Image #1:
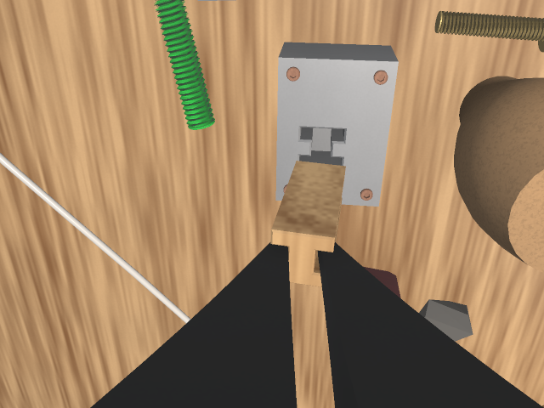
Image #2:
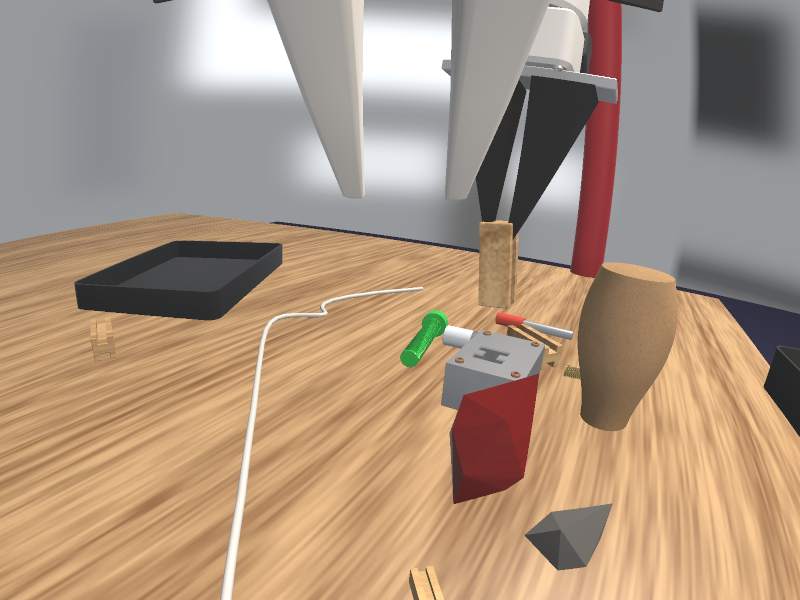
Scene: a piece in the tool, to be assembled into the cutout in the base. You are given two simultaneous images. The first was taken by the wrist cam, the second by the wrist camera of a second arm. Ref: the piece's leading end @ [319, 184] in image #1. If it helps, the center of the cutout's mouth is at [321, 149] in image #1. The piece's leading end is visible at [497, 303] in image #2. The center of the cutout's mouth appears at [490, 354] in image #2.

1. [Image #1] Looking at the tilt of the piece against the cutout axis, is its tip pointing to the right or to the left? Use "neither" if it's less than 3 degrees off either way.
right
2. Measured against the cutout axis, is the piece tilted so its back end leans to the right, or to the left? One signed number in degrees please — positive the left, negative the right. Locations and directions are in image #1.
5
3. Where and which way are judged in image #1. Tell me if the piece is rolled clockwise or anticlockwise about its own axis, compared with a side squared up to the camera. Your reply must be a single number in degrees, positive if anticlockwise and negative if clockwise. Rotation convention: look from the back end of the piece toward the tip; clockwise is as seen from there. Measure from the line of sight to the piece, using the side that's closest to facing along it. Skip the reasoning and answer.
8
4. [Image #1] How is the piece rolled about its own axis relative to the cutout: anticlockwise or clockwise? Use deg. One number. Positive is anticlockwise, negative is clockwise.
-1
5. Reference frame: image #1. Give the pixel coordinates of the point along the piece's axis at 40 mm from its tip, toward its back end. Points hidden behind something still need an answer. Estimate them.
[302, 253]
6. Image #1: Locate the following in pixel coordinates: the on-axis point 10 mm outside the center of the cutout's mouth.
[320, 160]
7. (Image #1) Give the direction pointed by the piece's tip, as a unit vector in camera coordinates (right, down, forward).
[0.19, -0.49, 0.85]
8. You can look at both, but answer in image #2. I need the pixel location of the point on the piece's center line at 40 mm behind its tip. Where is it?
[499, 228]
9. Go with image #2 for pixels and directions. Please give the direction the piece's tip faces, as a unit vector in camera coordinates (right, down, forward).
[0.02, 0.97, 0.26]
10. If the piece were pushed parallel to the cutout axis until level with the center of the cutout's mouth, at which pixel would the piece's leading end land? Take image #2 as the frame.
[490, 354]
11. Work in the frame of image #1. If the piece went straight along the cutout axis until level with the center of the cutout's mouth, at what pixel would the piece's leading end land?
[320, 149]
